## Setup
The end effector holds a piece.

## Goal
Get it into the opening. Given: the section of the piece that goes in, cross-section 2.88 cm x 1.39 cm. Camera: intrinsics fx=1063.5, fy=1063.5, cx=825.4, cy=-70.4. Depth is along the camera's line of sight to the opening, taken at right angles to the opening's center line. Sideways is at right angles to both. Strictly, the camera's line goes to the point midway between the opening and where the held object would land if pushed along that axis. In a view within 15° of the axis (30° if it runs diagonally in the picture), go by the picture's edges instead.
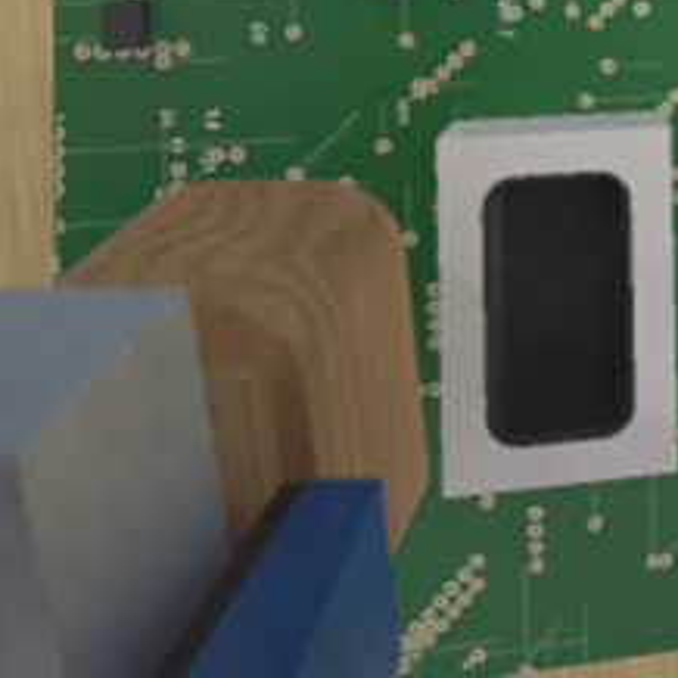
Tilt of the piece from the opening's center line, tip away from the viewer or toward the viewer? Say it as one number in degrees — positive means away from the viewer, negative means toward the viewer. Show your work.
If it were straight, the piece would be seen about 20° from end-on
It's seen about 39° from end-on
Its tail end leans 39 - 20 = 19° away from the viewer, so its tip points toward the viewer
=> -19

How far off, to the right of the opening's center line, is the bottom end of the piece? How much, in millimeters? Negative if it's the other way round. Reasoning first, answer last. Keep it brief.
Tip at [346, 287], opening at [559, 308]
Gap along the axis ≈ 3.7 mm
Pushed straight in, it lands at [354, 277]
Its miss has a component of 197.9 px to the left
Scale that way ≈ 8.49 px/mm
Offset = 197.9 / 8.49 = 23.3 mm
=> -23.3
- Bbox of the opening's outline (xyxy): [489, 177, 628, 442]
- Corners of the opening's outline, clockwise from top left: [489, 185], [623, 177], [628, 428], [493, 442]
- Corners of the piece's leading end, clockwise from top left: [292, 206], [380, 206], [398, 365], [313, 365]
